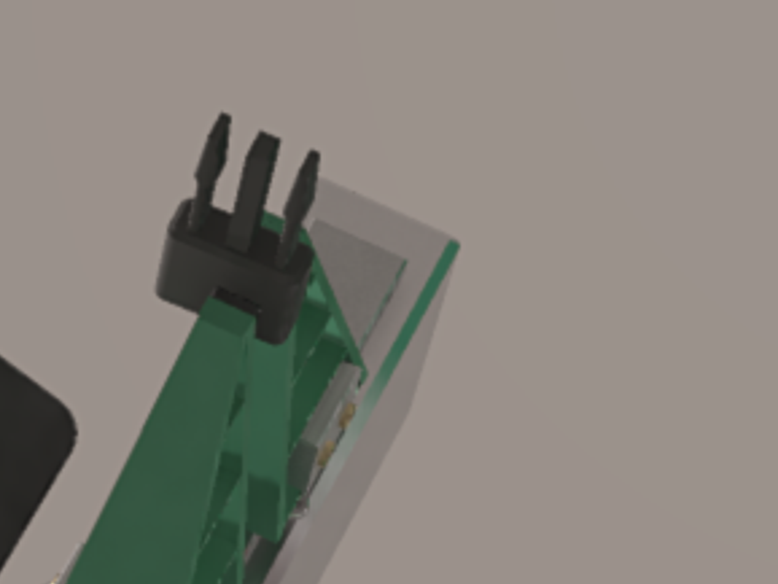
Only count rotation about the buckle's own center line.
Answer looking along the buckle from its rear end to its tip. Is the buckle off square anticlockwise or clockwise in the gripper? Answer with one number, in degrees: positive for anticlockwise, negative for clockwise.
-2
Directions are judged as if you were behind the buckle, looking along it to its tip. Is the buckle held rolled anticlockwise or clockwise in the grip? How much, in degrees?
2 degrees clockwise
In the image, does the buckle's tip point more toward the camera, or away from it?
toward
